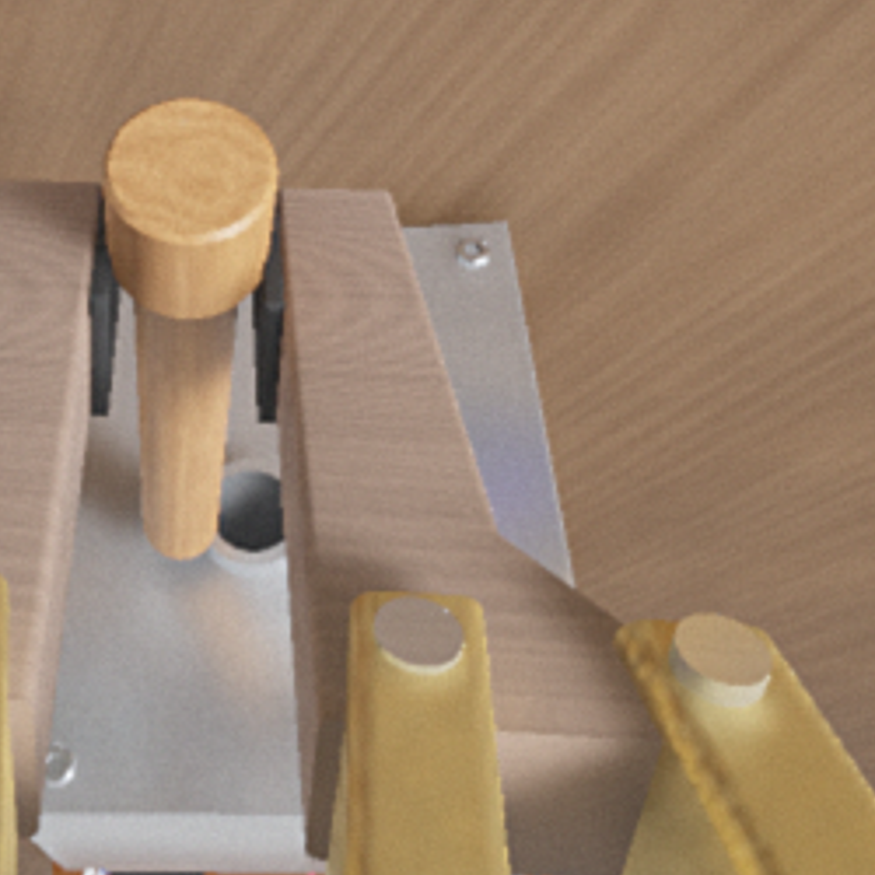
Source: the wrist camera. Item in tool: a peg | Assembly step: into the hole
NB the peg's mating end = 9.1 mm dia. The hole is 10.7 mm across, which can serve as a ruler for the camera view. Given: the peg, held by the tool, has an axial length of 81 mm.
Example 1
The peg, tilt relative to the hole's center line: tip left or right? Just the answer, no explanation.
Left

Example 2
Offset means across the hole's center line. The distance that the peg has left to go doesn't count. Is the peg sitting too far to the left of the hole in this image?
Yes

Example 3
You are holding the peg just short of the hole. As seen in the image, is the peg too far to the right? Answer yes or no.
No

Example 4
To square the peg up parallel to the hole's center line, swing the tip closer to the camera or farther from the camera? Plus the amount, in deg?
3 degrees closer

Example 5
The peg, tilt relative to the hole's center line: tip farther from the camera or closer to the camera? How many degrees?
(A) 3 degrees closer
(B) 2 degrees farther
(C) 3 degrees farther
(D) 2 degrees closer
C

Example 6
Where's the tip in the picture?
x=179, y=522

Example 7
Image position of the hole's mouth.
x=252, y=510

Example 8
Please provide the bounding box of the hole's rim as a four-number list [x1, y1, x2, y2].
[210, 470, 295, 552]

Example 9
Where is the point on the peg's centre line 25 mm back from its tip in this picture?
x=181, y=447

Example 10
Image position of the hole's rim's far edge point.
x=243, y=471

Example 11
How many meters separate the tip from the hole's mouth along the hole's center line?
0.0018 m

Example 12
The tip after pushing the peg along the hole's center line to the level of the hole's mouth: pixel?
x=181, y=527

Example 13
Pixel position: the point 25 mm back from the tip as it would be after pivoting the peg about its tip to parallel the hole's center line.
x=157, y=439

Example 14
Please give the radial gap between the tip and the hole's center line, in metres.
0.0092
